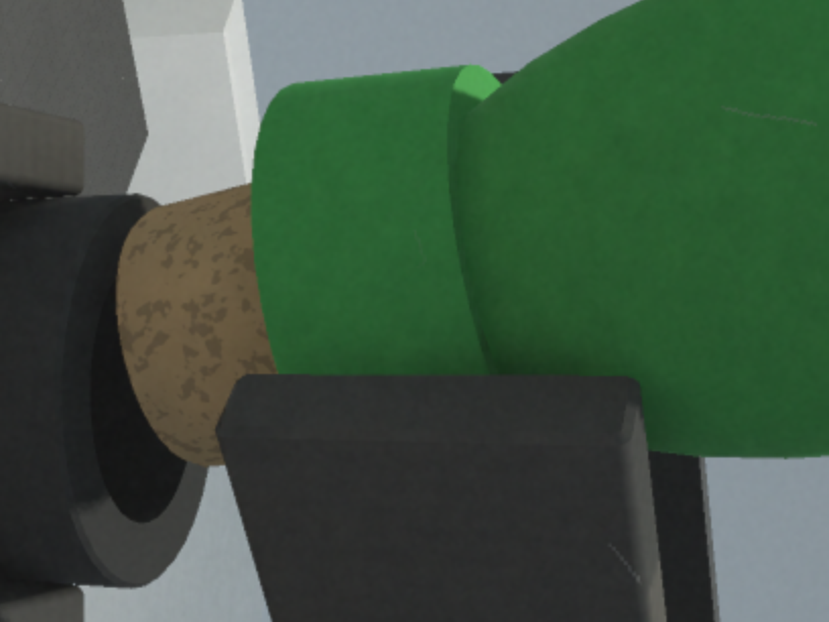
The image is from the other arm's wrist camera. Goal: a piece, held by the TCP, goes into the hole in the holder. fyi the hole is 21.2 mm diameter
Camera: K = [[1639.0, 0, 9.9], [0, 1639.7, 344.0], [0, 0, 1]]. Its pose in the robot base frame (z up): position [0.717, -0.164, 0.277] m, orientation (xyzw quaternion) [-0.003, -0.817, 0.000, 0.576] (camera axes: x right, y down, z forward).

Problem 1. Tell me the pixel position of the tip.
(179, 337)
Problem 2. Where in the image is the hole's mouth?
(146, 390)
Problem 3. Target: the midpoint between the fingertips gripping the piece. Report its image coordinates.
(471, 227)
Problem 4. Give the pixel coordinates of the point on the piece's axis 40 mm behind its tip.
(732, 222)
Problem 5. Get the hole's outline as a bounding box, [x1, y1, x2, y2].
[90, 259, 195, 523]
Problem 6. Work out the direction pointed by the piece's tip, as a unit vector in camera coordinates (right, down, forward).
[-0.83, 0.18, 0.52]
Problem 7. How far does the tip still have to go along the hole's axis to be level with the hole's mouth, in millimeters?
4.2 mm
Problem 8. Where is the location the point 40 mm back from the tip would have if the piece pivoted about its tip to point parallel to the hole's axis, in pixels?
(748, 335)
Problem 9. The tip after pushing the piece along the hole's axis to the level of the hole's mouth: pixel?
(128, 338)
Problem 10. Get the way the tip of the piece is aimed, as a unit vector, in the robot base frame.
[-0.21, 0.18, -0.96]
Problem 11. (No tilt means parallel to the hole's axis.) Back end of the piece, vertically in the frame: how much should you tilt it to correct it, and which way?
10°, down
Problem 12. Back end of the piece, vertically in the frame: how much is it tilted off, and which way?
10°, up
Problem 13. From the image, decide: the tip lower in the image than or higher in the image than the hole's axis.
Higher
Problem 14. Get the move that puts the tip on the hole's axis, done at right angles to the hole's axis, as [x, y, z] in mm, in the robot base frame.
[-3.4, 4.2, 0.5]
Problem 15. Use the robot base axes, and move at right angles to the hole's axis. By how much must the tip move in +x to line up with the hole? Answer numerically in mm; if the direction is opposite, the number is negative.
-3.4
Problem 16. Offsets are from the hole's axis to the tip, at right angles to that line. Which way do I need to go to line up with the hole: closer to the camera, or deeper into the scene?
Deeper into the scene.
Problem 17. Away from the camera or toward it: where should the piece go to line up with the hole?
Away from it
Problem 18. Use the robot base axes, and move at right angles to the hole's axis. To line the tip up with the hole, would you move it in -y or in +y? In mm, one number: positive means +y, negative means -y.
4.2
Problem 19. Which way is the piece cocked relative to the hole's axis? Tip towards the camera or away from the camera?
Away
